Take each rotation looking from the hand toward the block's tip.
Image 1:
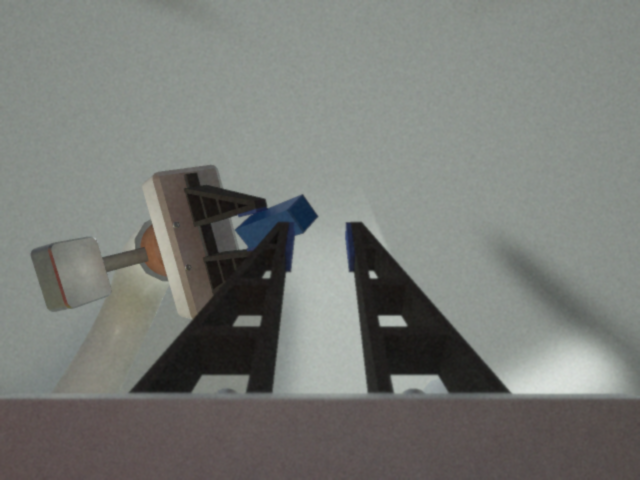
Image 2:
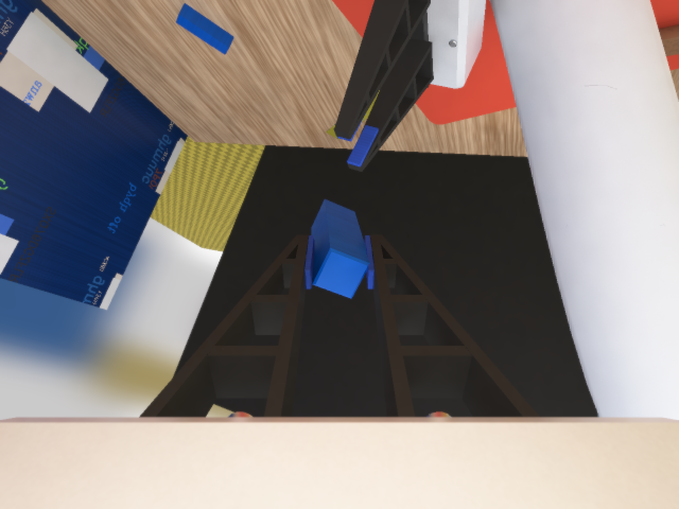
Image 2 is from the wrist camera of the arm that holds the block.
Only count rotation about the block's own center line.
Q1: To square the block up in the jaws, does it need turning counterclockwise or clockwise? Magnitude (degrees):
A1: 25° counterclockwise
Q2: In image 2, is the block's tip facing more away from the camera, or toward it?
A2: away
